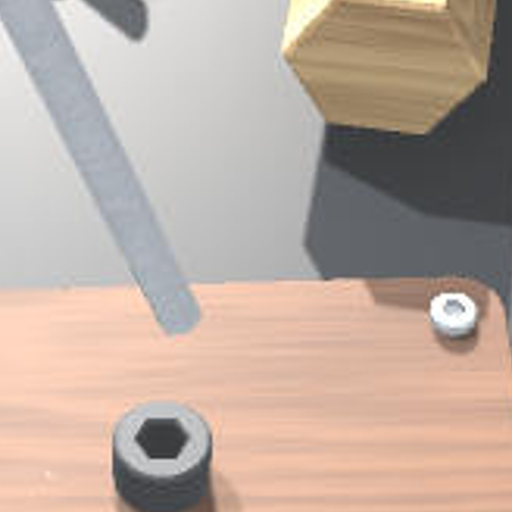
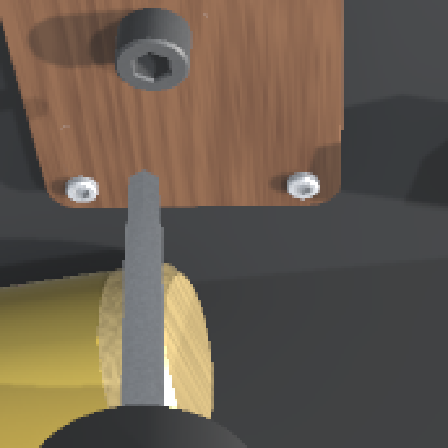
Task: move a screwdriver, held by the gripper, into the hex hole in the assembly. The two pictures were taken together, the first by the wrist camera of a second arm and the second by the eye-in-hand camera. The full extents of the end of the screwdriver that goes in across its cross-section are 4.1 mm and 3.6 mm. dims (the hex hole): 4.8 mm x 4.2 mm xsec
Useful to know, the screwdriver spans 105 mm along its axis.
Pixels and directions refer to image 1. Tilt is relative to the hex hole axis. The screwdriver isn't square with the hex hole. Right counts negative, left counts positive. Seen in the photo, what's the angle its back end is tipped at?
19.9°
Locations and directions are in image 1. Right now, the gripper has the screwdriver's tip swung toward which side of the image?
Right
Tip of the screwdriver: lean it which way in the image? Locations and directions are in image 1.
Left
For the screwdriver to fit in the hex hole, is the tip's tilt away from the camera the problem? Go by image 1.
No
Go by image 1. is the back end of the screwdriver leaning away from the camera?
yes
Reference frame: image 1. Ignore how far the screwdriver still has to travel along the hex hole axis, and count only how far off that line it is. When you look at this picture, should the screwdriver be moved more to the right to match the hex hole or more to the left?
left
